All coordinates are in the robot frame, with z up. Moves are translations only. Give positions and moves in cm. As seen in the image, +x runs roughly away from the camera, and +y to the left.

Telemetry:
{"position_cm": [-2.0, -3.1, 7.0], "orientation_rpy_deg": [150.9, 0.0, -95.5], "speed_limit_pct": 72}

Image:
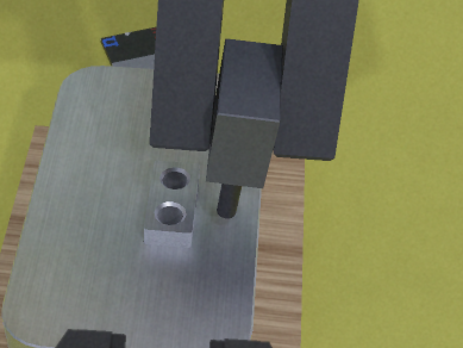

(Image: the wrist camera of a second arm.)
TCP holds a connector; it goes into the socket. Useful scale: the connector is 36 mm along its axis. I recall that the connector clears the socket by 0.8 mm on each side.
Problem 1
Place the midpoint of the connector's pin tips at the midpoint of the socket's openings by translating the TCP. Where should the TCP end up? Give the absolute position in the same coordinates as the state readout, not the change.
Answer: [-2.0, -1.7, 6.9]
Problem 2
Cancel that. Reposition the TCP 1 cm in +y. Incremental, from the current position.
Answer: [0.0, 1.0, 0.0]
